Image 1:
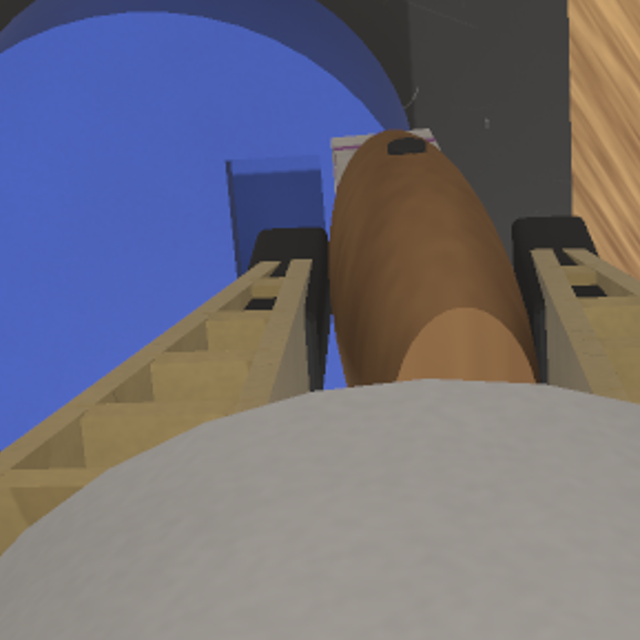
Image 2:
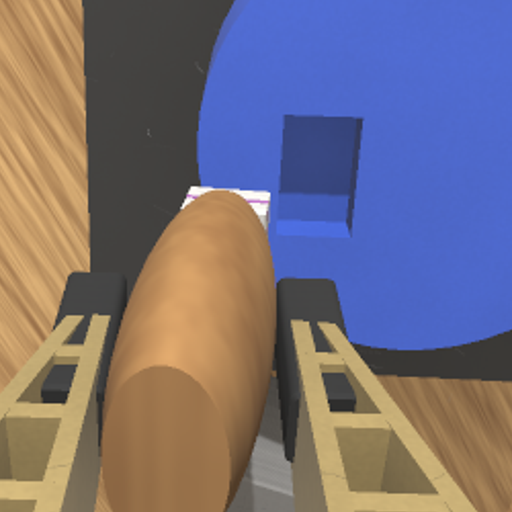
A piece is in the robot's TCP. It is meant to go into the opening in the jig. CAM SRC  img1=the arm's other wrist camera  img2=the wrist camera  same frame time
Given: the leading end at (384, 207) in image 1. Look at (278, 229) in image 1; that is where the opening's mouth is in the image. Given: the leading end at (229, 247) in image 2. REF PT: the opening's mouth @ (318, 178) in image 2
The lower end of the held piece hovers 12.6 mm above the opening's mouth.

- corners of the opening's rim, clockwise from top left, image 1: (225, 160), (319, 154), (330, 295), (239, 300)
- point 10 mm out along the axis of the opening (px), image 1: (275, 261)
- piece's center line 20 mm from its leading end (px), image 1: (408, 274)
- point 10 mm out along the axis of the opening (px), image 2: (323, 198)
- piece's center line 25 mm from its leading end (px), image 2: (206, 326)
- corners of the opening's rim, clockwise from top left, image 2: (284, 114), (363, 117), (350, 237), (276, 234)
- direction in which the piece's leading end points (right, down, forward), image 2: [0.16, -0.43, 0.89]
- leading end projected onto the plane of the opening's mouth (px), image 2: (230, 218)
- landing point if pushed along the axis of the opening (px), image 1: (380, 169)

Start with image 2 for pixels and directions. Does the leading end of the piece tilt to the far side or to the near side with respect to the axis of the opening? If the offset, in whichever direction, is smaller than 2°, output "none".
none

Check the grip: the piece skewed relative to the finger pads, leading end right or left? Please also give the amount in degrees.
8° right

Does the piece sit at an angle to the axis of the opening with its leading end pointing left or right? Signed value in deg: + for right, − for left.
6

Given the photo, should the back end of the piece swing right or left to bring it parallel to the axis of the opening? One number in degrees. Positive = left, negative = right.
-6

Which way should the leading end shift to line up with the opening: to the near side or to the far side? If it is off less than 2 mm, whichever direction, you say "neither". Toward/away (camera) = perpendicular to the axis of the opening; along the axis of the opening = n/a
near side

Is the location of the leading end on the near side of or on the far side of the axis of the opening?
far side

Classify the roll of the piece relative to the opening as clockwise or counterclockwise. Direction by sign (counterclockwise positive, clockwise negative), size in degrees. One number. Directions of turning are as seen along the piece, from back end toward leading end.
0

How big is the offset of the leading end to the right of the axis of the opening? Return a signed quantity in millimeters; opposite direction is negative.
-15.2
